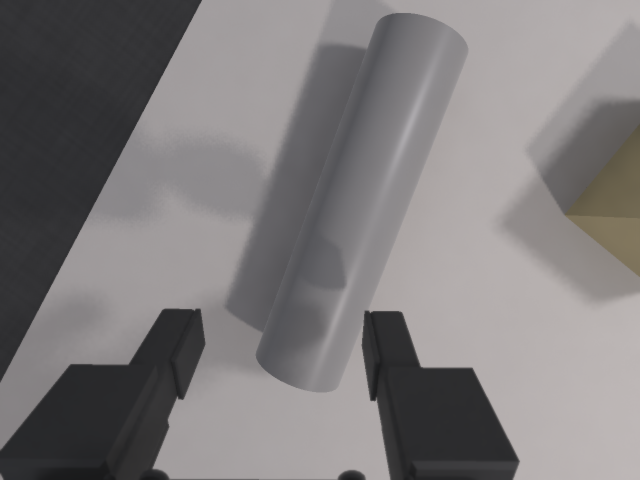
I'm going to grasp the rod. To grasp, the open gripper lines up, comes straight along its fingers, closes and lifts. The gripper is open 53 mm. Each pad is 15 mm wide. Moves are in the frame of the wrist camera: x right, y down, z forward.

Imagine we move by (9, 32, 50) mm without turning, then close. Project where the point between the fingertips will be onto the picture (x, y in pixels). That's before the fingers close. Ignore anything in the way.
(312, 371)

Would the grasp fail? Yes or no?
Yes
